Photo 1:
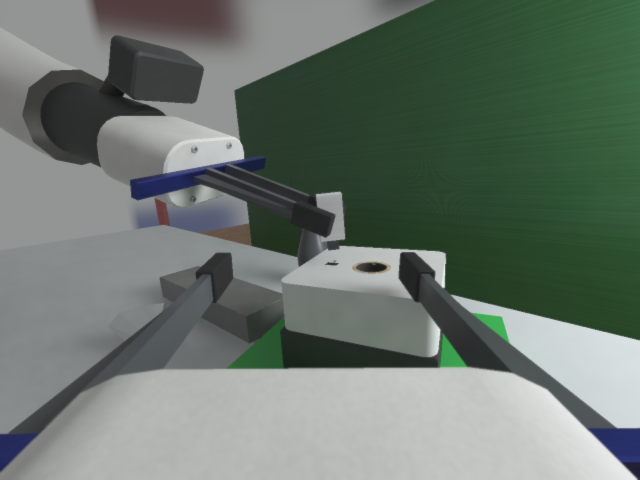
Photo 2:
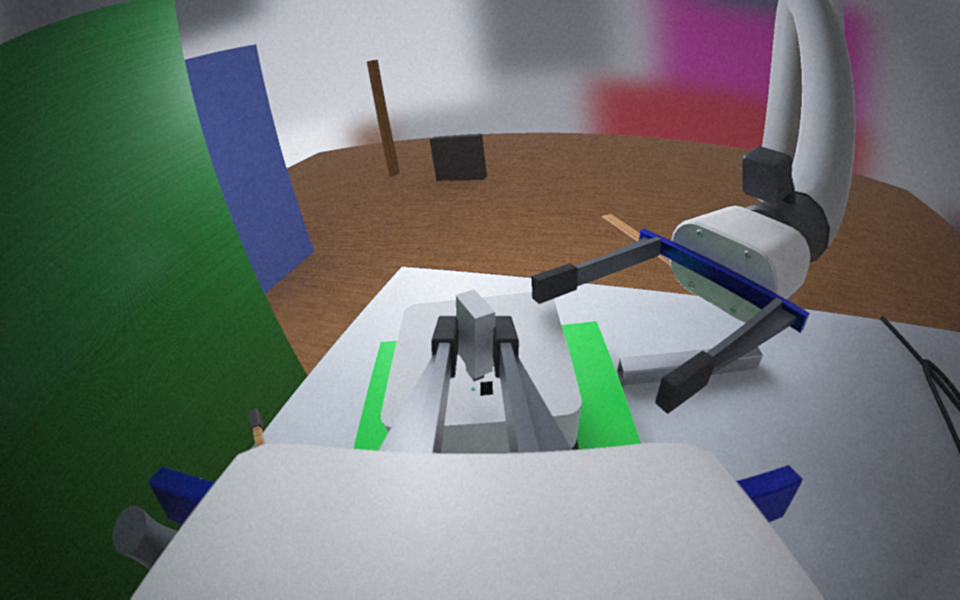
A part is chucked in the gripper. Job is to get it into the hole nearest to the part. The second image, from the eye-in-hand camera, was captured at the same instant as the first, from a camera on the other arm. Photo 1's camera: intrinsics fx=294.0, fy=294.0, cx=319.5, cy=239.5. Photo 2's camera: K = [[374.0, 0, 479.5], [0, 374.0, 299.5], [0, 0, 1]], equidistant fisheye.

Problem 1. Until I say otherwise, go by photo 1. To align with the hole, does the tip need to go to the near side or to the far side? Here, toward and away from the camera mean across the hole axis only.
Near side
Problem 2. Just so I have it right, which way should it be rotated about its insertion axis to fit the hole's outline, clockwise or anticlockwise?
Clockwise
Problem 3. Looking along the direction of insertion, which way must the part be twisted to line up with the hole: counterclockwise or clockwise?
clockwise
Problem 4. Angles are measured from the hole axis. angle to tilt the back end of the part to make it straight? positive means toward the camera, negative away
-7°
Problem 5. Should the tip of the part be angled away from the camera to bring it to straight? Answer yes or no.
no
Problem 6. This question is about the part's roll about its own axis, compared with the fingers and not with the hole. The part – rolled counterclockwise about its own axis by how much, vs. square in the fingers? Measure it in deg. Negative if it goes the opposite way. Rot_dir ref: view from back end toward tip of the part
27
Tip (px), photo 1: (333, 248)
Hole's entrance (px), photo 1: (331, 263)
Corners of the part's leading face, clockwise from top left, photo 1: (327, 247), (338, 246), (339, 249), (328, 250)
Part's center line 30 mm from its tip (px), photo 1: (329, 204)
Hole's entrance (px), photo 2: (486, 388)
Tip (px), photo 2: (474, 374)
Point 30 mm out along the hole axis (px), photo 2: (478, 336)
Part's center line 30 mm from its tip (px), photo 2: (474, 317)
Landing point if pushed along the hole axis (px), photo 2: (477, 389)
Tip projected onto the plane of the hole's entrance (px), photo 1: (334, 262)
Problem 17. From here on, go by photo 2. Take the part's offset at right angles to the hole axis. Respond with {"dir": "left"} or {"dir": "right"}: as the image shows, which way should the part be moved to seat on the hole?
{"dir": "right"}
